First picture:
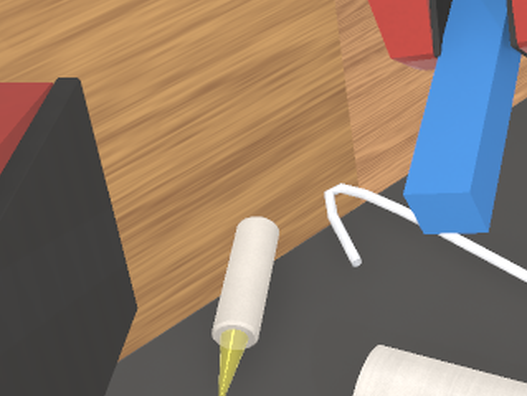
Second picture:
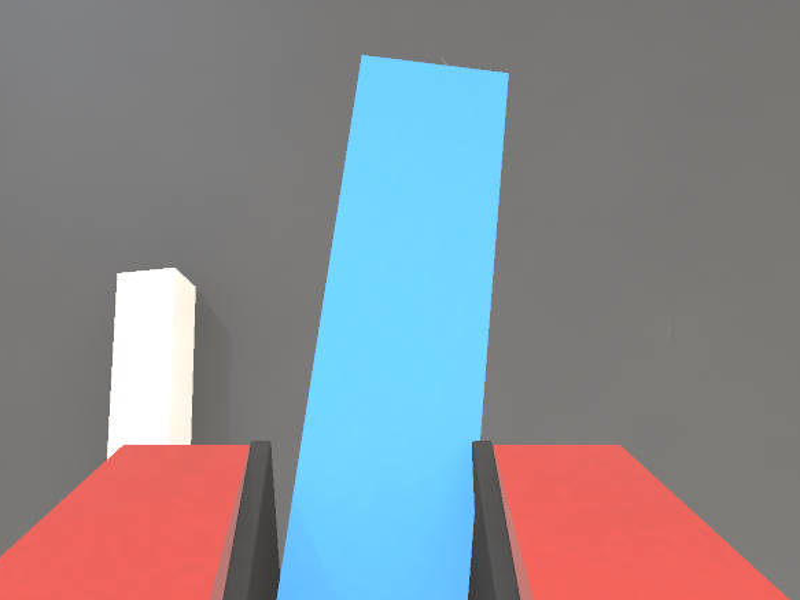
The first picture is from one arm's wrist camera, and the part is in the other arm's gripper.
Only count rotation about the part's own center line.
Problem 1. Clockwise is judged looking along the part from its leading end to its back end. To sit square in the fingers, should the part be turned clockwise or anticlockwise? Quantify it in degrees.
clockwise, 2.4 deg
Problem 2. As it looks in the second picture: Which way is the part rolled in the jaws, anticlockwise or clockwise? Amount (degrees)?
clockwise, 2.4 deg
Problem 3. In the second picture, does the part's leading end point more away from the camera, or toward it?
away
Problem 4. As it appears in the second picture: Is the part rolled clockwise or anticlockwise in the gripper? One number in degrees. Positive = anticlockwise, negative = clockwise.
-2.4
